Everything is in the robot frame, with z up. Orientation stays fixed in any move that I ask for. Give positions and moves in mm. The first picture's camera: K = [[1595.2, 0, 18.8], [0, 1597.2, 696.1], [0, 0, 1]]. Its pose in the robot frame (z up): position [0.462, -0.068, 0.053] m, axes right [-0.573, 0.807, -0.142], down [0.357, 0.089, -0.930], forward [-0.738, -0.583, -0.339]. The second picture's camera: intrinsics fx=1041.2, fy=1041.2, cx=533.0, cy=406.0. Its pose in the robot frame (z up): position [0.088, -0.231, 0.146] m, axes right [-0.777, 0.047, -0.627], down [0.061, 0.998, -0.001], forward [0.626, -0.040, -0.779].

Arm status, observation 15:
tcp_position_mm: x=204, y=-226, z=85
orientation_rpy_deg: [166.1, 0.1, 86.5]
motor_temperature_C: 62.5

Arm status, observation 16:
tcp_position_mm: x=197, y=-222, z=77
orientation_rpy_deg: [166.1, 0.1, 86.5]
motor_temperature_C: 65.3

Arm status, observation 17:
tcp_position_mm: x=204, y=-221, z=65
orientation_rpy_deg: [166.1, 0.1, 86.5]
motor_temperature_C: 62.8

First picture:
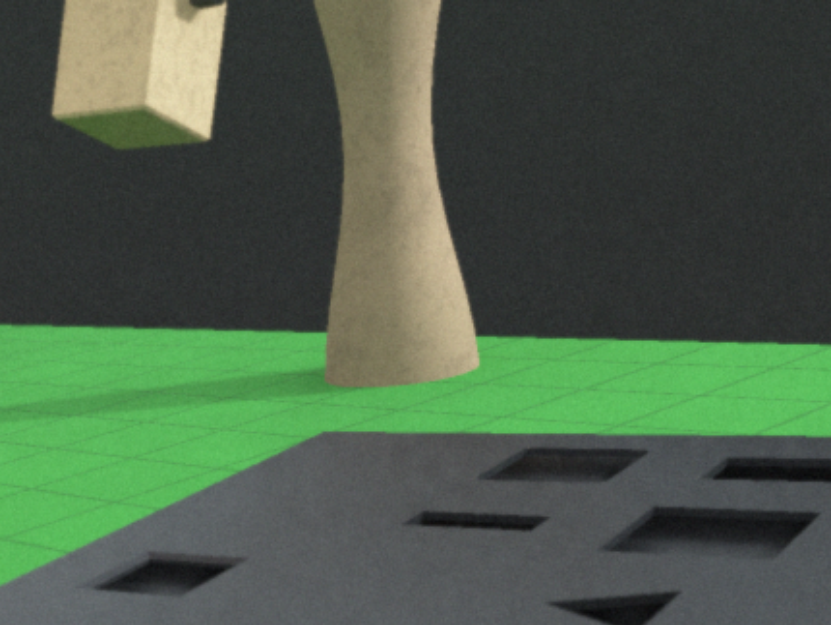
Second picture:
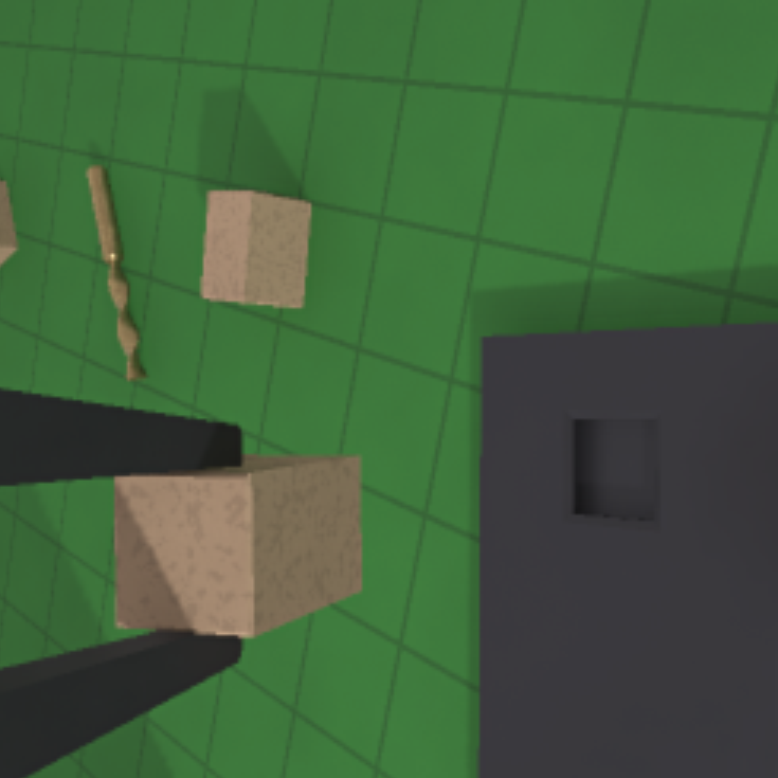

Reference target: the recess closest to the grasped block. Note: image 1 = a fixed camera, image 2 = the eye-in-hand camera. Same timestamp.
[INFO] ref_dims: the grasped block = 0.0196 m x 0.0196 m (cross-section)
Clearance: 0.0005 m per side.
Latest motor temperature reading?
62.8 C
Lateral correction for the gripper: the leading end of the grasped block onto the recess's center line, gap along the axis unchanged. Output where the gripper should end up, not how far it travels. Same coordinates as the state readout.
x=204, y=-225, z=65
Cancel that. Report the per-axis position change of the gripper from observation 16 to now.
x=7, y=1, z=-12
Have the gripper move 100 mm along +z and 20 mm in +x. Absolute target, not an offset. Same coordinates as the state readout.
x=224, y=-221, z=165
